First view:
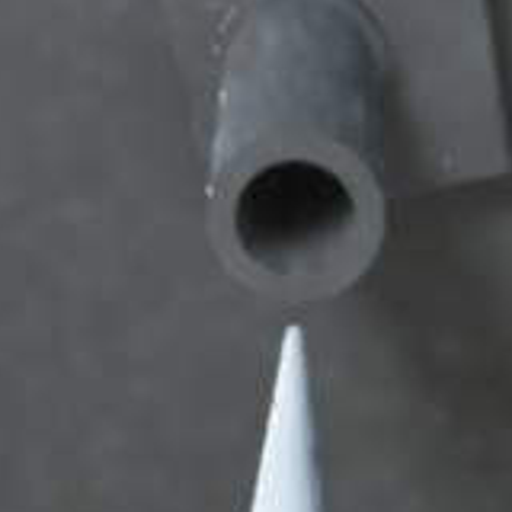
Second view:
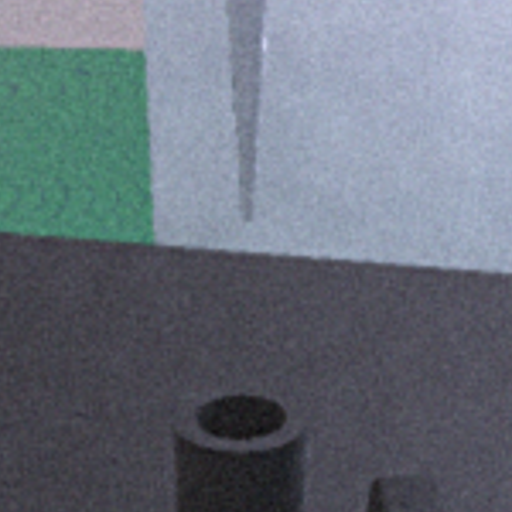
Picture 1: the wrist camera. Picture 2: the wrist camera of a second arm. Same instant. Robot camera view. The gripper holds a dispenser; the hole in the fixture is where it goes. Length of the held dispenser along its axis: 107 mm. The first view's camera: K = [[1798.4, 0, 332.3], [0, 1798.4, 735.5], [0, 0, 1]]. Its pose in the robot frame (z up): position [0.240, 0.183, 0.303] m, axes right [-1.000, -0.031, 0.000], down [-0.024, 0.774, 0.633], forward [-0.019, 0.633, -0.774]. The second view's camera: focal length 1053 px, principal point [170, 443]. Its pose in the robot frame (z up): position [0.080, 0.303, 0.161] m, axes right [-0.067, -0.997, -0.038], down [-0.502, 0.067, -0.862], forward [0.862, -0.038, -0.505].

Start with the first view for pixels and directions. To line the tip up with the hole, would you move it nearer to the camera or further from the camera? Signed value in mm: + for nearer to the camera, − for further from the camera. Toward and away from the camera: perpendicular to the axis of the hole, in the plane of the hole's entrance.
-1

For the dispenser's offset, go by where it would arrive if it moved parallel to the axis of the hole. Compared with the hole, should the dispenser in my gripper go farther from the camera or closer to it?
It should go farther from the camera.
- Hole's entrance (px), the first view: [295, 219]
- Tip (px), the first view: [295, 333]
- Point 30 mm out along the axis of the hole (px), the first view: [291, 320]
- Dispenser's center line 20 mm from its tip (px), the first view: [291, 415]
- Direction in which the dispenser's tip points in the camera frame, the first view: [0.00, -0.63, 0.77]
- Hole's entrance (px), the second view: [240, 416]
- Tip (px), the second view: [247, 220]
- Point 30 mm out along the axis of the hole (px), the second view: [239, 255]
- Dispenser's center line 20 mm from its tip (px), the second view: [247, 91]
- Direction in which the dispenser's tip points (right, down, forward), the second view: [0.04, 0.86, 0.50]
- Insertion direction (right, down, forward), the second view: [0.04, 0.86, 0.51]
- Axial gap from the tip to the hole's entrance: 36 mm
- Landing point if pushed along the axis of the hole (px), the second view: [248, 417]
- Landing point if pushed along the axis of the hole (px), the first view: [299, 210]
